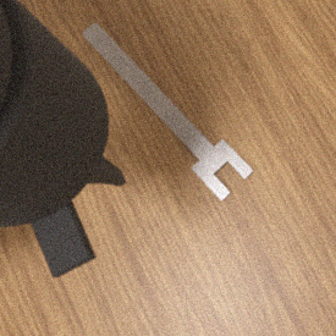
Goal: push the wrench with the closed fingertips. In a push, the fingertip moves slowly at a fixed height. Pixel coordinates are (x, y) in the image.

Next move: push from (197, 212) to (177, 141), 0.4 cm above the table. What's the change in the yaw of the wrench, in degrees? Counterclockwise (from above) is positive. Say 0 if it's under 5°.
0
